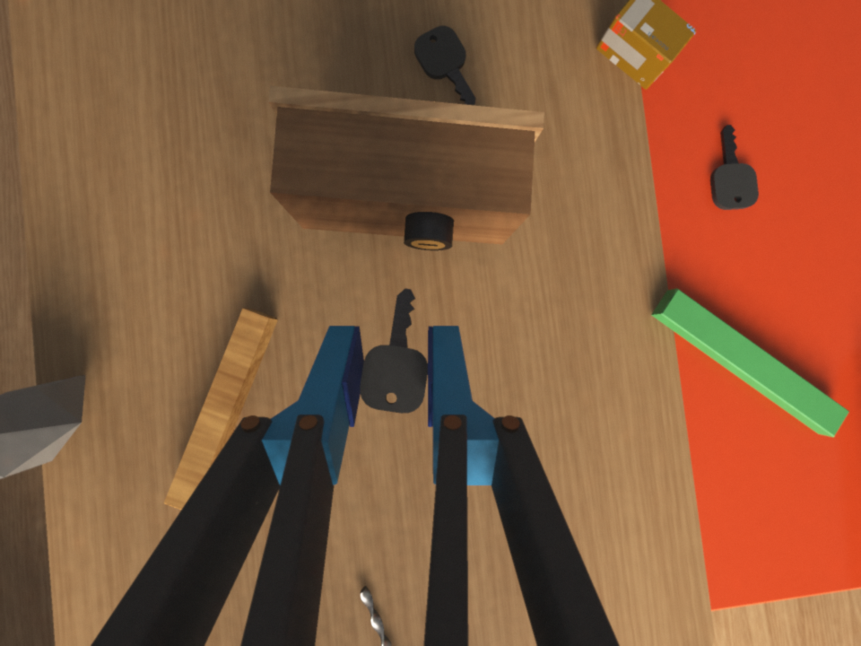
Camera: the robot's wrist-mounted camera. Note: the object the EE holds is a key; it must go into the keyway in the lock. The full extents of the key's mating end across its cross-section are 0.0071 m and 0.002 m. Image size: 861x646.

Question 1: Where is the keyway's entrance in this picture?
(428, 244)

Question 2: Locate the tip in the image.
(408, 289)

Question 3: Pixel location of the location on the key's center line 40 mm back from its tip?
(391, 398)

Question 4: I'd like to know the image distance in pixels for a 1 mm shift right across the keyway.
2.6

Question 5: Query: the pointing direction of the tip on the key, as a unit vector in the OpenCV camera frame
[0.15, -0.99, 0.05]

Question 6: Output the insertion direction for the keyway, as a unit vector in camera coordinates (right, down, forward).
[0.07, -1.00, 0.05]

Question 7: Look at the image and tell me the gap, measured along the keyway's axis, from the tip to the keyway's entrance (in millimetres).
18.7 mm

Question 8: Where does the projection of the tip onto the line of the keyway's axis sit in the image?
(424, 293)

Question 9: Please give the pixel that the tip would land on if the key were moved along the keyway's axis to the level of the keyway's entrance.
(411, 238)

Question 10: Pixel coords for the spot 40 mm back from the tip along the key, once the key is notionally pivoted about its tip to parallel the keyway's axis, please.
(400, 399)

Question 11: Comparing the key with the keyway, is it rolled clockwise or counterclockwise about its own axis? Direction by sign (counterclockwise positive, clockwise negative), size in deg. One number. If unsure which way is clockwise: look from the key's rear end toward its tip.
3.0

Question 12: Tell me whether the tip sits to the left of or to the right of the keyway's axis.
left

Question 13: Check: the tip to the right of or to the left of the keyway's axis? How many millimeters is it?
left, 6.3 mm

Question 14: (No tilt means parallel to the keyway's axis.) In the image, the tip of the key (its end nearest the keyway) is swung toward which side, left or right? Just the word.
right

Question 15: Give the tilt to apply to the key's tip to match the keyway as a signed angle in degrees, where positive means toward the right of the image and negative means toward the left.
-4.7°

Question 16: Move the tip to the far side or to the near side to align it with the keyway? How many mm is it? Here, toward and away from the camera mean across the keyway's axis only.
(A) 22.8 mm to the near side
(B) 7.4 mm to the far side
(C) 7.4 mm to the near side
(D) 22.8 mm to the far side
B

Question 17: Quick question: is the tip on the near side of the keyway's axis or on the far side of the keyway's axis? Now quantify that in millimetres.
near side, 7.4 mm

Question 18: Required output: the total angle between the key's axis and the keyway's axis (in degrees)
4.7 degrees
